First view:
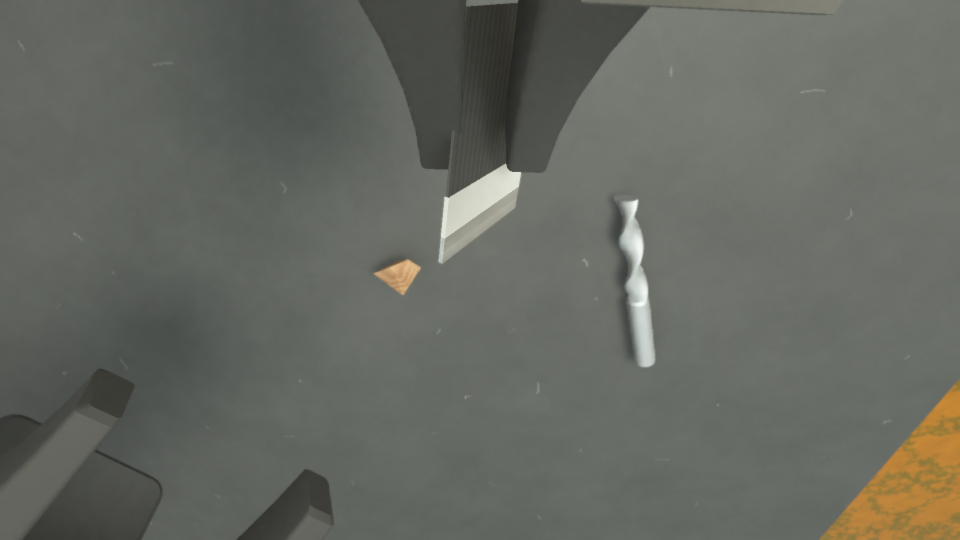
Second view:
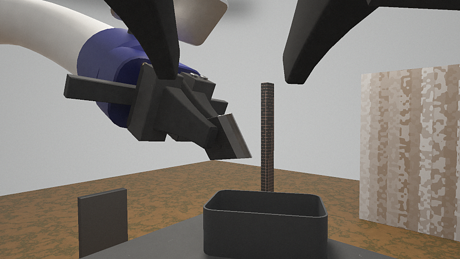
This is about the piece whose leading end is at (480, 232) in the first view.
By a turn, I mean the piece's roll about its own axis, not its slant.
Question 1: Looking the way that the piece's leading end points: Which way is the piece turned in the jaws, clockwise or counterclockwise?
Clockwise
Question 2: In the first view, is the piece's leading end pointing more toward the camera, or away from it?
Away
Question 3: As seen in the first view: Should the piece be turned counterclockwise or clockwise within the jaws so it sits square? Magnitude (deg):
29° counterclockwise
